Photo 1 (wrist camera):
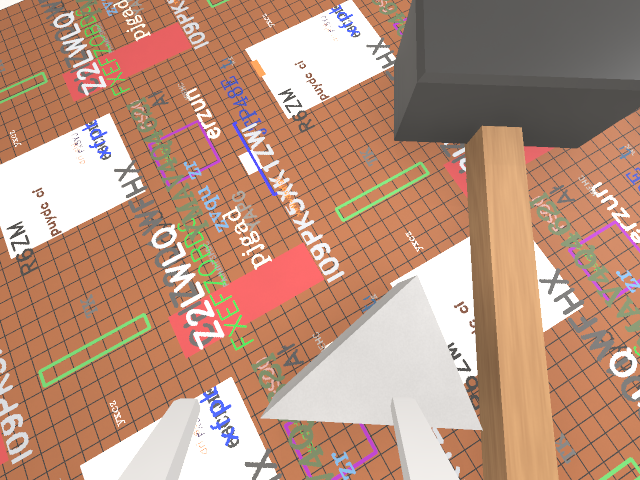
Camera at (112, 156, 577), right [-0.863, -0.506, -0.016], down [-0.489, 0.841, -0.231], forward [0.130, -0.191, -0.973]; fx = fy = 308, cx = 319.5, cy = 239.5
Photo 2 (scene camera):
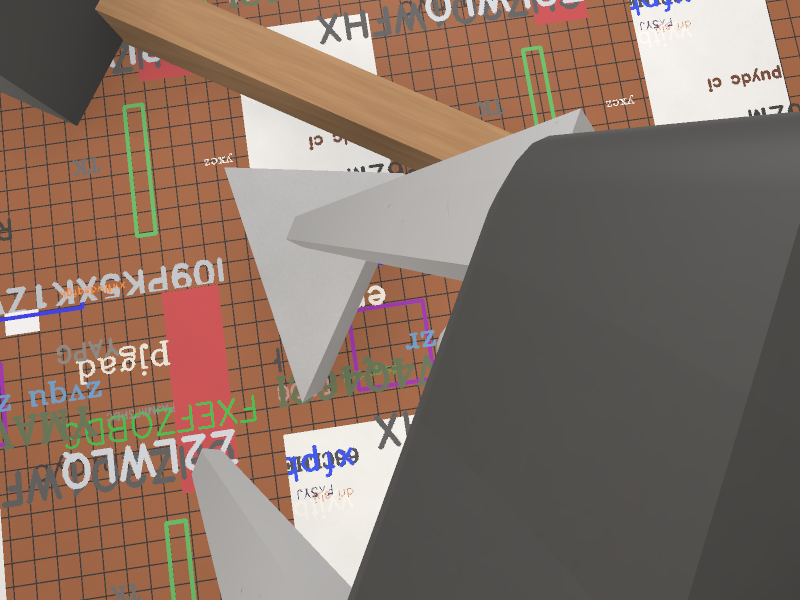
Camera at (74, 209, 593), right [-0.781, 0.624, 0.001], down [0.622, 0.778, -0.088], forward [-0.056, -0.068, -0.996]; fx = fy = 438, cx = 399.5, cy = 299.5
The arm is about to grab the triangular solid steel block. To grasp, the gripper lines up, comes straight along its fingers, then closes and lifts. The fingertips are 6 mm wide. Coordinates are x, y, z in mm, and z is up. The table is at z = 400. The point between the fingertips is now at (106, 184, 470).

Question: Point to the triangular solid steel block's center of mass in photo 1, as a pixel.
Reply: (379, 363)
